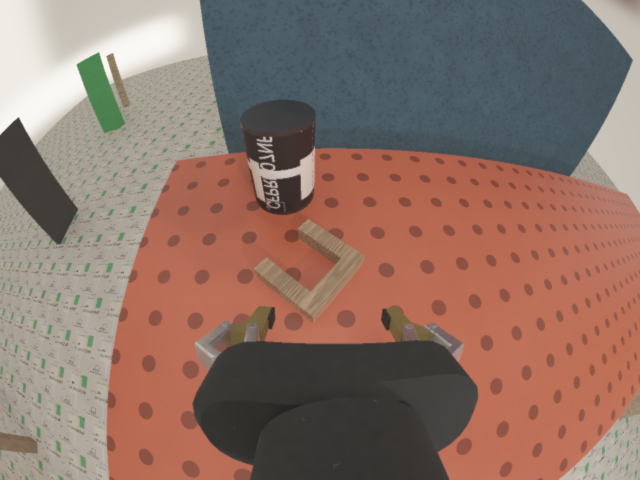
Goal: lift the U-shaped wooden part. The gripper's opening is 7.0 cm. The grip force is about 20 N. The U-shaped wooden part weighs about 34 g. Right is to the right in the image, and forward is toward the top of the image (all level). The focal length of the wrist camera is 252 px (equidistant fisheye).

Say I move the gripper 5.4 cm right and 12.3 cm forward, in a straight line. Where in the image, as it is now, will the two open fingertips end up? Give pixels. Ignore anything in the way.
(346, 184) and (416, 189)

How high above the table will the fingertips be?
6.4 cm

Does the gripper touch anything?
No

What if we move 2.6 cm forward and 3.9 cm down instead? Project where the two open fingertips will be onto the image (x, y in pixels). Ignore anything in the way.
(283, 298) and (367, 299)

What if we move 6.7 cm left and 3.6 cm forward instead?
(194, 262) and (283, 266)

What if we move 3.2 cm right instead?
(325, 314) and (425, 311)

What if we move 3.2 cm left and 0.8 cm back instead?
(227, 321) and (334, 326)

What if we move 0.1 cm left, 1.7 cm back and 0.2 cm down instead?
(273, 338) and (381, 339)

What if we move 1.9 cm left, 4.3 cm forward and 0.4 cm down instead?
(256, 259) and (349, 262)
